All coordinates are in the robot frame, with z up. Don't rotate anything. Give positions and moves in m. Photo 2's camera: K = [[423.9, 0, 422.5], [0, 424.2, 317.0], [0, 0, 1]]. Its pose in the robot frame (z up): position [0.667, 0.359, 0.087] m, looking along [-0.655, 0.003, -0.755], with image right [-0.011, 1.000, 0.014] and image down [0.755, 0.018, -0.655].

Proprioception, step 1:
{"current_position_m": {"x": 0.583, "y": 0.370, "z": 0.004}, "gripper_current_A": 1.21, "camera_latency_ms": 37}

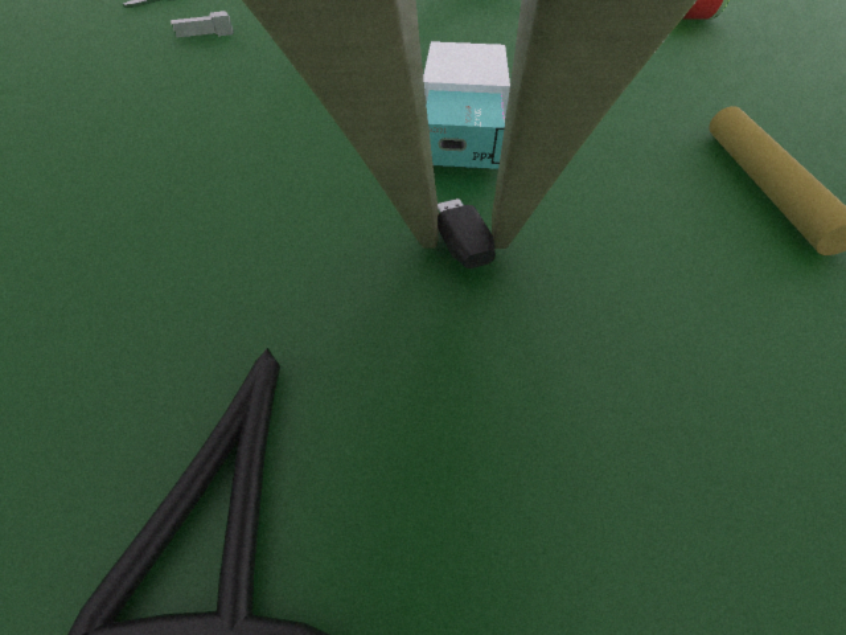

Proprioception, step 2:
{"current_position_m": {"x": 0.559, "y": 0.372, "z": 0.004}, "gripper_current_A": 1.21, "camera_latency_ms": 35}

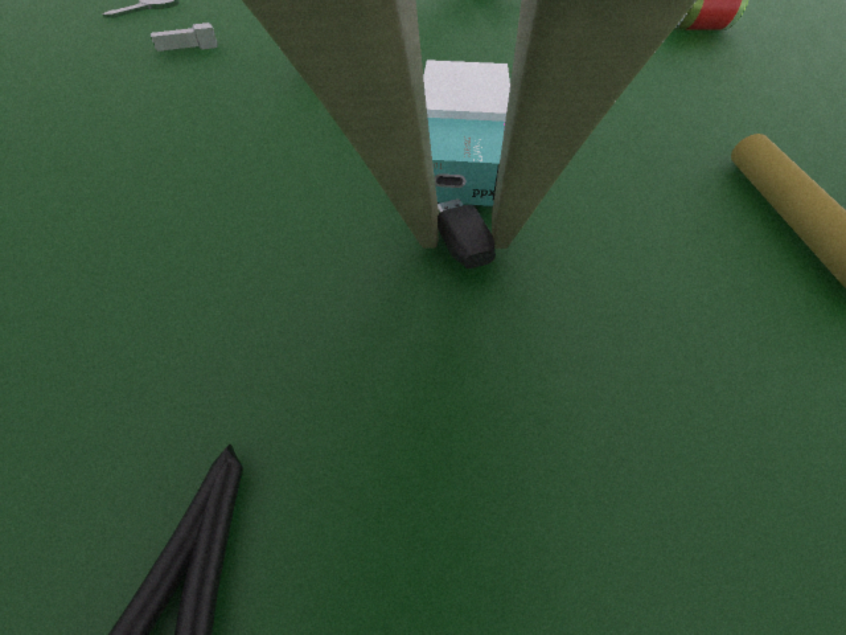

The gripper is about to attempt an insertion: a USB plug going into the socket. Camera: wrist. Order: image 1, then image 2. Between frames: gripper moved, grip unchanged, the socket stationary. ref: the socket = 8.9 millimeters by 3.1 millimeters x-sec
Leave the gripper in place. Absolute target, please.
{"x": 0.559, "y": 0.372, "z": 0.004}
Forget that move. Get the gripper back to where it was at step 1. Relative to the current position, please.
{"x": 0.024, "y": -0.002, "z": 0.000}
